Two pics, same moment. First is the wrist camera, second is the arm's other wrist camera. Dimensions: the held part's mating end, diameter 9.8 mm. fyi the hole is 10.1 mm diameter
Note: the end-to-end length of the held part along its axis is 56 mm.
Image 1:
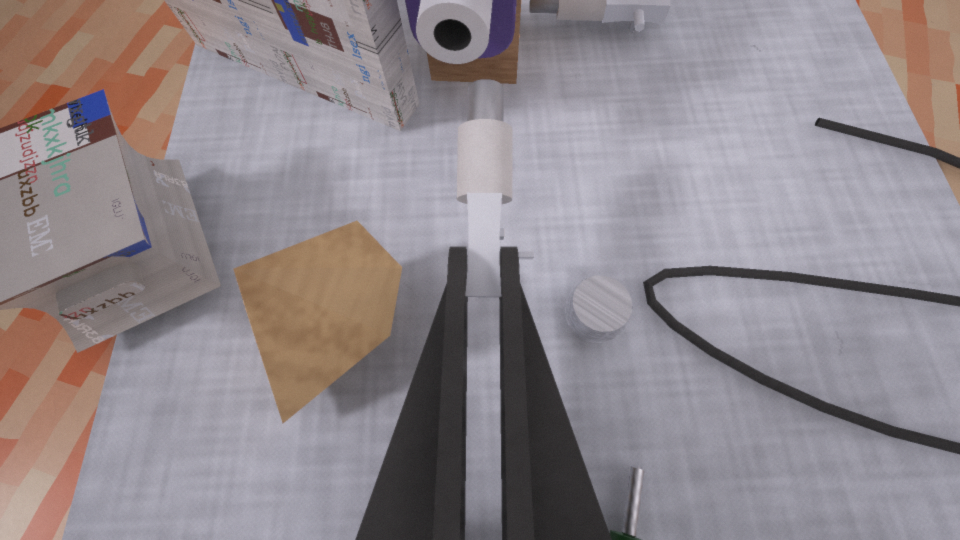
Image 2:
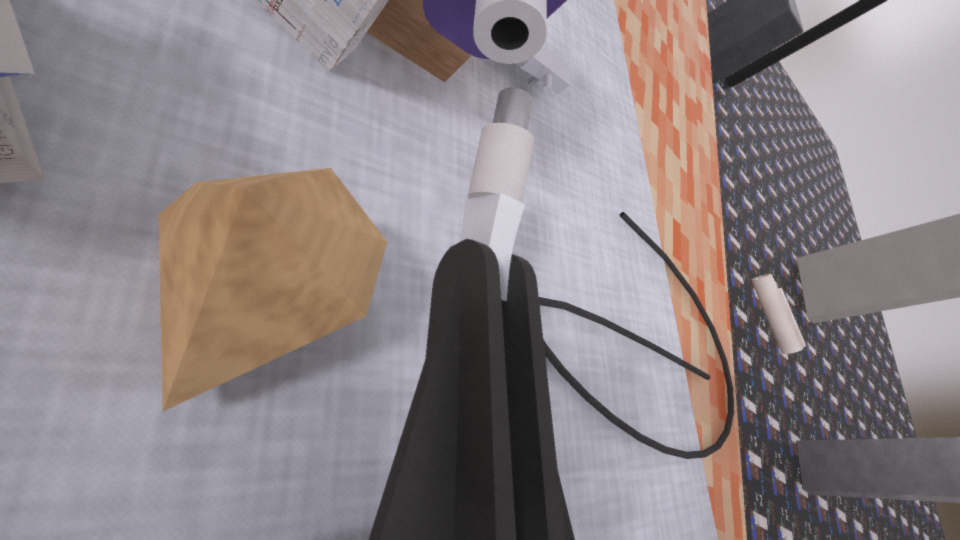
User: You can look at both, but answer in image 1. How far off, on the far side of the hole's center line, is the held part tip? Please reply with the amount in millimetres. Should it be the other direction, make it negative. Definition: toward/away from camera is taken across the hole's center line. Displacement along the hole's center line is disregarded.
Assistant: +6.0
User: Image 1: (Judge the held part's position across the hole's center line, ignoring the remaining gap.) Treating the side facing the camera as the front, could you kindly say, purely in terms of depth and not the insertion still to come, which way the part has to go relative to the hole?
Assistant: Toward the front
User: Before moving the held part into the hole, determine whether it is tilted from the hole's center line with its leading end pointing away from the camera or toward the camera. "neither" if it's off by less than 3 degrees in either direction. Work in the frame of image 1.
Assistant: Toward
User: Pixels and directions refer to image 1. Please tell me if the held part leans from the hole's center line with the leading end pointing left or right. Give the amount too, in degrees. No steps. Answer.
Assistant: Left, 5 degrees
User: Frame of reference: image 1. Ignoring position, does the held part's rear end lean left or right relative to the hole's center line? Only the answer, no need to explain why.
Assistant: Right
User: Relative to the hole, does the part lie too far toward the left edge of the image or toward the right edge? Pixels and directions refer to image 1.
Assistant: It lies too far toward the right edge.
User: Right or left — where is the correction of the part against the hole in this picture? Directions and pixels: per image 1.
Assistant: Left
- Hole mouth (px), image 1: (452, 35)
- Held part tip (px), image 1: (485, 87)
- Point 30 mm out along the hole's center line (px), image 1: (439, 127)
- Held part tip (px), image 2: (515, 96)
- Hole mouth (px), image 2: (509, 34)
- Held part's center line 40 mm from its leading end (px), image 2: (487, 234)
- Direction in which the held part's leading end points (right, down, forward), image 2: [0.20, -0.97, 0.17]
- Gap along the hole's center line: 10.3 mm
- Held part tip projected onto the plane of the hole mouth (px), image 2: (516, 70)
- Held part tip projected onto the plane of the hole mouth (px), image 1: (488, 59)
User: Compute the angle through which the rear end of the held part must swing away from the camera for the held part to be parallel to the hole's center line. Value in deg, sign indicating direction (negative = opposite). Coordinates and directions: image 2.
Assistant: -15
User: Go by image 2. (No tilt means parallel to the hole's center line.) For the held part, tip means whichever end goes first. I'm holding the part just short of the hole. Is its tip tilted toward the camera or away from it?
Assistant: Toward the camera.
